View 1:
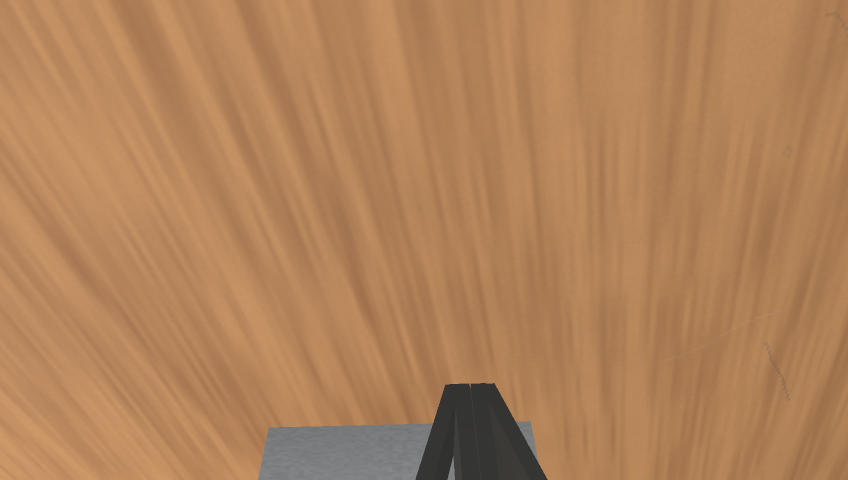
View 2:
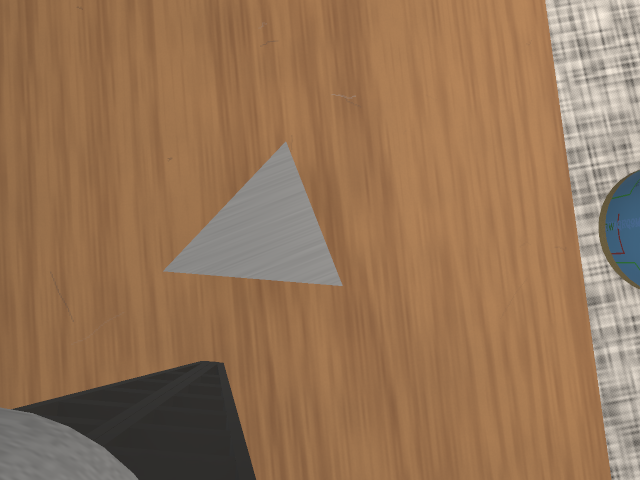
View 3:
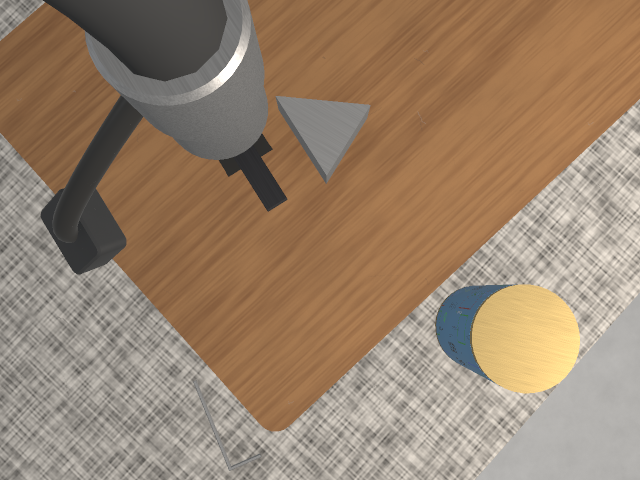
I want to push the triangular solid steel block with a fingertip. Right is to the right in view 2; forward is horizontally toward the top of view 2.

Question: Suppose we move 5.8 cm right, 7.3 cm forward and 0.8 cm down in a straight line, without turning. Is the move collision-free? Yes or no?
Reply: No
